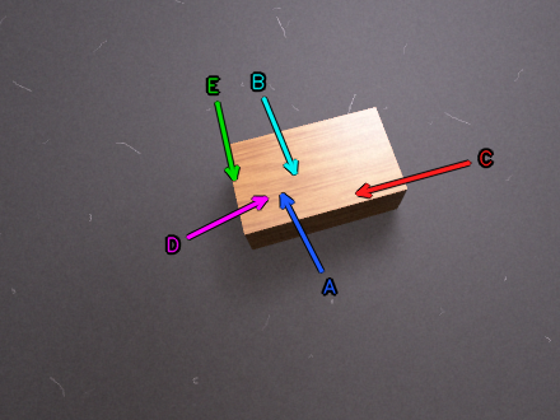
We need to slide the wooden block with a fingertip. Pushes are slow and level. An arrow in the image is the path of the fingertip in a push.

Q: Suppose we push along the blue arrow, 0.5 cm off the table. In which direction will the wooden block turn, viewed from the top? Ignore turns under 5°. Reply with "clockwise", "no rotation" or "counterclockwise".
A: clockwise

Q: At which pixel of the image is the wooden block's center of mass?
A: (314, 178)

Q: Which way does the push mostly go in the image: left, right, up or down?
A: up

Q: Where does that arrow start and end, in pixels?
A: From (321, 270) to (282, 195)
